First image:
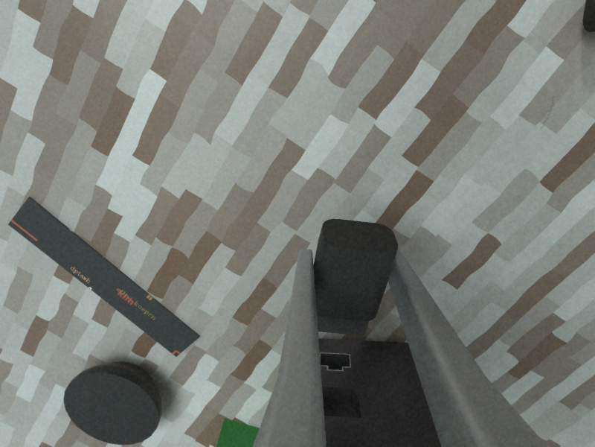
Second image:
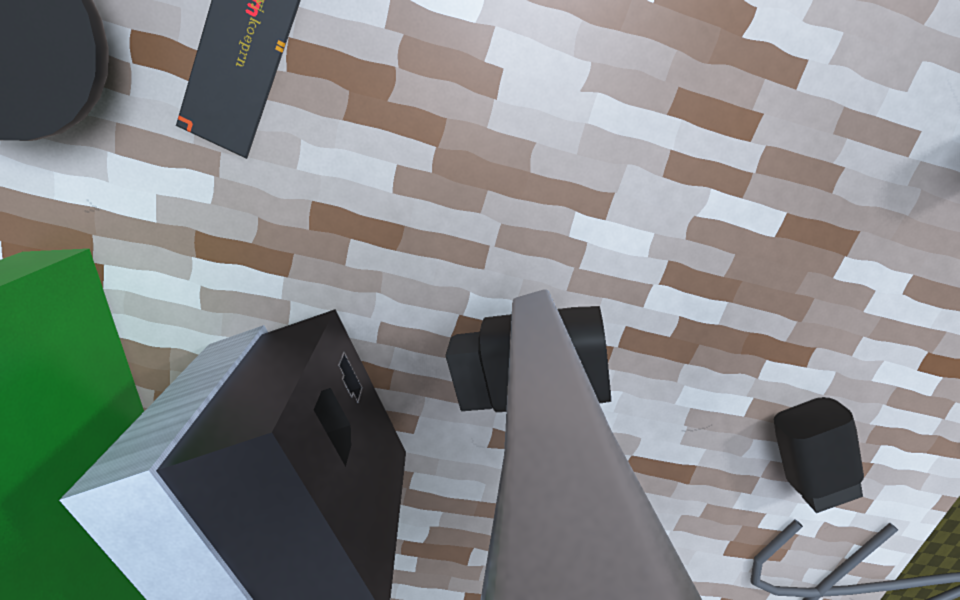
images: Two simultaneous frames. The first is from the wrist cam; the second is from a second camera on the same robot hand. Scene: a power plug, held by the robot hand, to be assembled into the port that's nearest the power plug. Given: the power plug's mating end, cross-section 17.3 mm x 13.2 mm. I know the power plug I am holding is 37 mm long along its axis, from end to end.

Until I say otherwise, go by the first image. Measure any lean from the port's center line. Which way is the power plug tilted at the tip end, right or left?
Left
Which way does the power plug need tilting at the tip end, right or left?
Right
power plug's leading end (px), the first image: (337, 319)
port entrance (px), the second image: (335, 422)
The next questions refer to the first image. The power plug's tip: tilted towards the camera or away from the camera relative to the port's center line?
away
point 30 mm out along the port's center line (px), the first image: (338, 335)
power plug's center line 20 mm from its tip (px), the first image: (348, 277)
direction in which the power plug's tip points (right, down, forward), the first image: [-0.12, 0.82, 0.56]
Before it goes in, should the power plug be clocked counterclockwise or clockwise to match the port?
clockwise
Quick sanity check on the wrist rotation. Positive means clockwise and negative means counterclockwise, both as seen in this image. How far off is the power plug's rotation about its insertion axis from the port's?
-4°
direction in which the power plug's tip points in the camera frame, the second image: [-0.97, 0.12, 0.19]
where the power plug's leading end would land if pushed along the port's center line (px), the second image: (339, 407)
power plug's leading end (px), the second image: (456, 368)
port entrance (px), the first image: (335, 401)
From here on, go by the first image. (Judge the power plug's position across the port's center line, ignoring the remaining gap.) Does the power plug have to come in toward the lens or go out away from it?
in
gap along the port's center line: 32.2 mm
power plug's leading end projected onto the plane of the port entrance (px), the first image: (334, 388)
